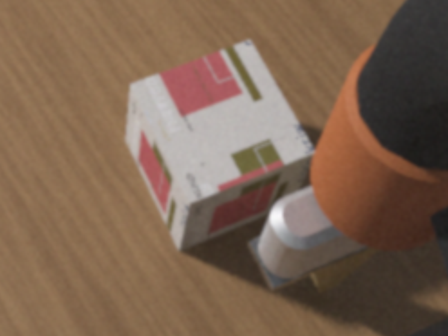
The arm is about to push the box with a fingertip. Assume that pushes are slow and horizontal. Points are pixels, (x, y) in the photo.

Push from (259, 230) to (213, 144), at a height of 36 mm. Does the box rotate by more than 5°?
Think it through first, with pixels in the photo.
In the photo, it goes mostly up.
The center of mass is at (214, 145).
The push's line passes through the center of mass.
Pushing up, through the center of mass, slides it with almost no turn.
Answer: No
